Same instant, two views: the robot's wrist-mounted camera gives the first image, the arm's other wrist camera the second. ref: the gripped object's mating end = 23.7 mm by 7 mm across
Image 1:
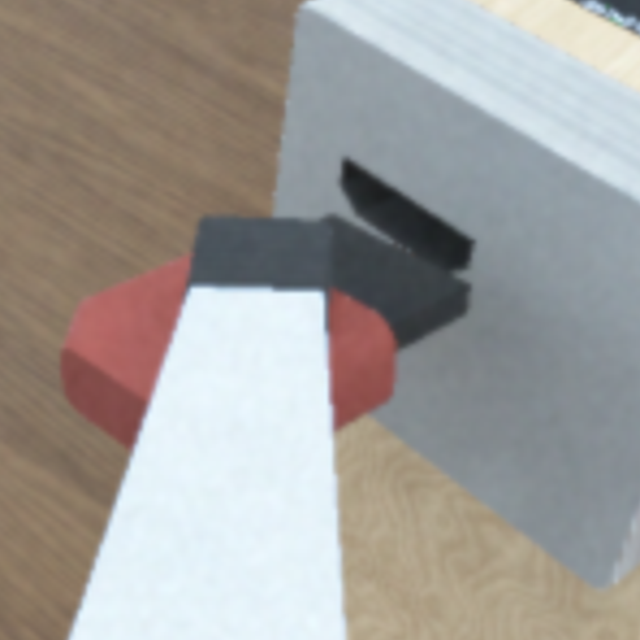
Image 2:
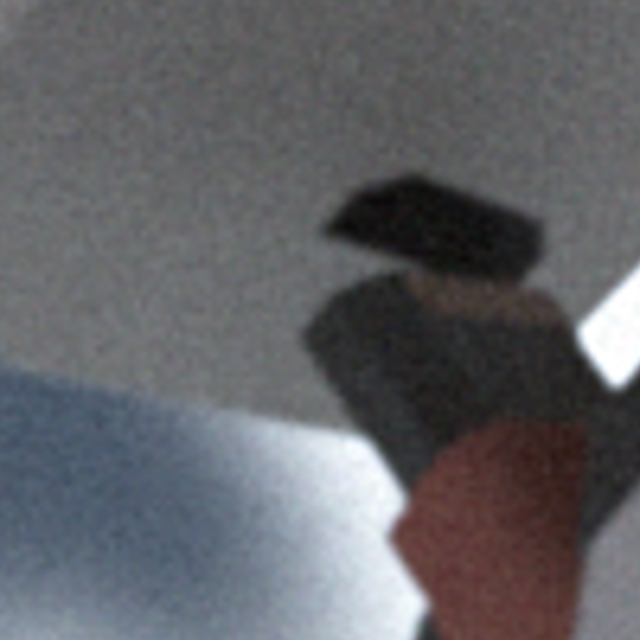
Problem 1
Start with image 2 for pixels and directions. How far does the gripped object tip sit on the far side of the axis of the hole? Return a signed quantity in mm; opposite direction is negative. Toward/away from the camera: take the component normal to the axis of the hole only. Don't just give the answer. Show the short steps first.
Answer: Image 2: tip at (444,313), hole at (449,233)
Image 1: tip at (398,271), hole at (402,220)
Let g be the gap along the axis, d the offset away from image 2's camera, and s the offset to the right in image 2
s ≈ -3.6 mm
In image 2 it looks 4.2 mm out along the axis: 0.85 g + 0.53 d + 0.01 s = 4.2
In image 1 it looks 5.5 mm across the axis (down is positive): -0.93 d + 0.37 s = 5.5
Solving: g = 9.6 mm, d = -7.3 mm
So: -7.3
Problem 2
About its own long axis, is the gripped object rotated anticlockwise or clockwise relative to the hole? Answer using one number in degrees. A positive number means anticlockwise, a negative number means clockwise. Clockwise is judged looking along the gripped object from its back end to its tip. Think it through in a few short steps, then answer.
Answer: Across its tip, its midline runs from (416,348) to (472,276)
Matched to the hole, that would run from (411,348) to (476,277)
So it's rolled about 8° anticlockwise
So: 8
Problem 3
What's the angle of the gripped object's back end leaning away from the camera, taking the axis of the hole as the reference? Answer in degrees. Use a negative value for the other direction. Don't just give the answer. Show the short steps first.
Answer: If it were straight, the gripped object would be seen about 59° from end-on
It's seen about 59° from end-on
Its back end leans 59 - 59 = 0°
So: 0
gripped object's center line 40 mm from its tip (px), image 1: (152,393)
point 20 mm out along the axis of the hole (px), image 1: (294,271)
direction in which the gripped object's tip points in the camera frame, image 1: [0.73, -0.42, 0.54]
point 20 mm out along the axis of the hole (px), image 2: (589,434)
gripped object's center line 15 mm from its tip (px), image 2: (553,474)
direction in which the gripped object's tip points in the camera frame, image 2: [-0.52, -0.80, 0.30]
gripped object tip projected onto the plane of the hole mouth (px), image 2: (377,215)
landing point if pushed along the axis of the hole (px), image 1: (448,246)
